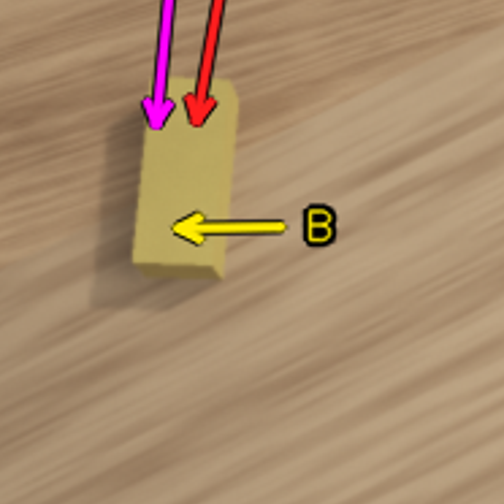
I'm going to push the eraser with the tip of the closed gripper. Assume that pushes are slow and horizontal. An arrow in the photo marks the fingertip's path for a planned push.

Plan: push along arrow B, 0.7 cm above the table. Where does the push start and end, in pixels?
From (281, 227) to (177, 228)

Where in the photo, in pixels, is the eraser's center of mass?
(187, 178)

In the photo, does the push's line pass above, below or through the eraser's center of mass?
Below it

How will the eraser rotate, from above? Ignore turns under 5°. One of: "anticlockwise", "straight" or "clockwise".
clockwise
